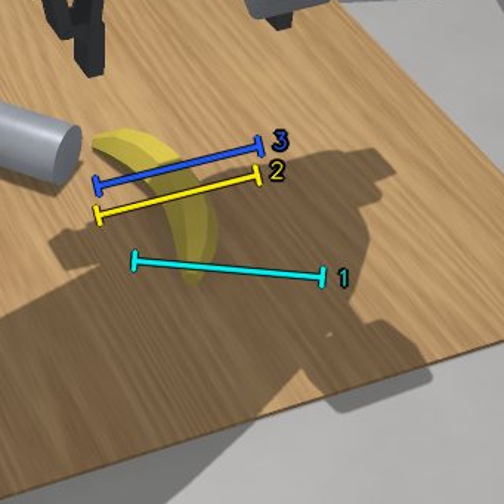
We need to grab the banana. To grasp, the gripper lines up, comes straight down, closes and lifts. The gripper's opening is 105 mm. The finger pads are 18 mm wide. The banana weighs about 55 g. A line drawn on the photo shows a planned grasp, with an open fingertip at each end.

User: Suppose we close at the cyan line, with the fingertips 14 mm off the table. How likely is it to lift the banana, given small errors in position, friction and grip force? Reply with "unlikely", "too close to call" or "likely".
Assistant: unlikely
